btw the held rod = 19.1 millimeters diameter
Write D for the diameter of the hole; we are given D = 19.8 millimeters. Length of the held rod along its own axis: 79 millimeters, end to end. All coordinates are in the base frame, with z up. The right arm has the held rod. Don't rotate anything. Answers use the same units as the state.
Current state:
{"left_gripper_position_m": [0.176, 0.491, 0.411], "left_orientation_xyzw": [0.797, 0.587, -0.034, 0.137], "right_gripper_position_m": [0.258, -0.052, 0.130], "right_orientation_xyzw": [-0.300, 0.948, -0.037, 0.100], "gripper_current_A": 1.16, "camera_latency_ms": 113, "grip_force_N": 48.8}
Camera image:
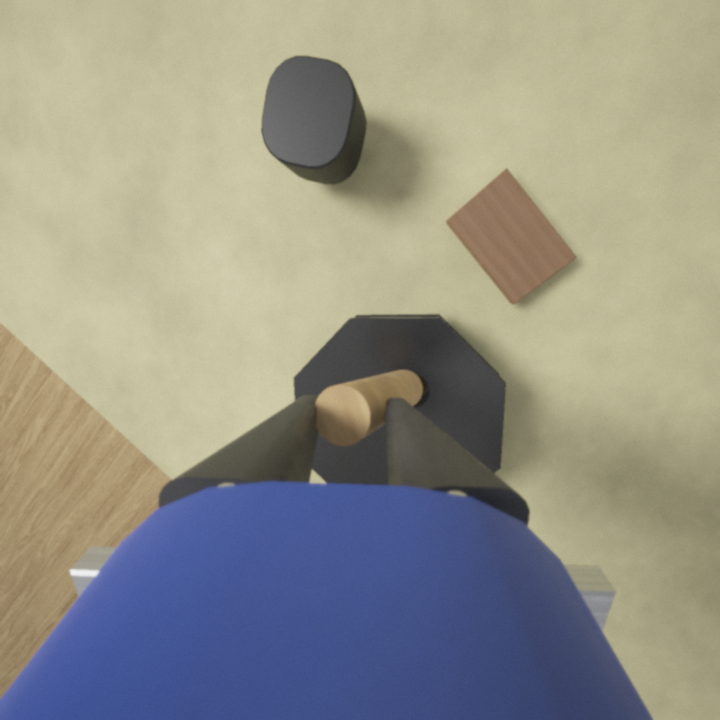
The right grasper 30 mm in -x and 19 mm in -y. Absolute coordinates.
[0.228, -0.071, 0.130]
